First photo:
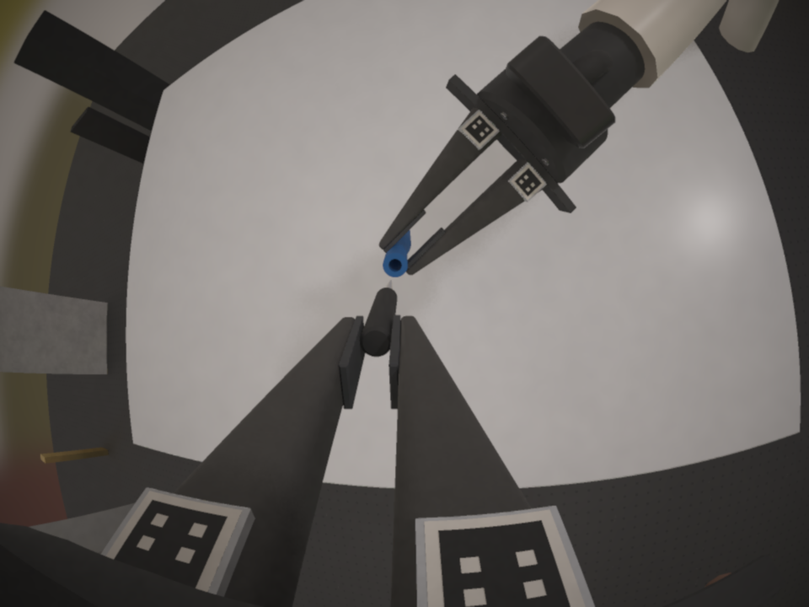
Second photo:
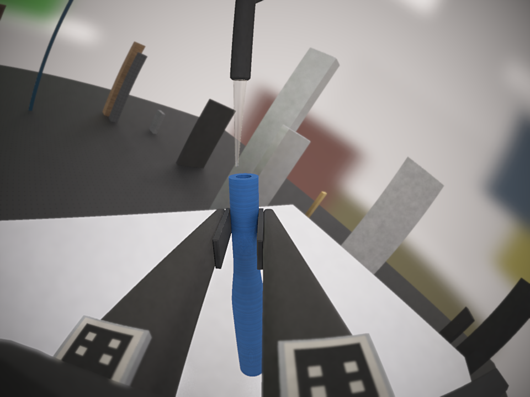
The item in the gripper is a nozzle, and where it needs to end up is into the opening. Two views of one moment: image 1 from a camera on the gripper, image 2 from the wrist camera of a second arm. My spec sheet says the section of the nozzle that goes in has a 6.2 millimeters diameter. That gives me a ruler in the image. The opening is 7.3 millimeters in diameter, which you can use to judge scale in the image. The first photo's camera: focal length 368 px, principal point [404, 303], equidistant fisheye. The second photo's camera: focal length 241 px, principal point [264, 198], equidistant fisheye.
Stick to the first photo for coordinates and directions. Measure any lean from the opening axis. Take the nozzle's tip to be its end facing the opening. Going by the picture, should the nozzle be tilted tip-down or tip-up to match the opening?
tip-up
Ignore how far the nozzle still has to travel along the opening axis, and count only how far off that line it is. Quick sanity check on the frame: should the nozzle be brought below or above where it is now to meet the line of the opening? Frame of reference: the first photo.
Above
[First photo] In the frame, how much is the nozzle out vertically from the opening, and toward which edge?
7.9 mm, toward the bottom edge
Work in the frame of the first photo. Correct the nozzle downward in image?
No
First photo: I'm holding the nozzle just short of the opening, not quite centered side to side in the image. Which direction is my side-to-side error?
Leftward.
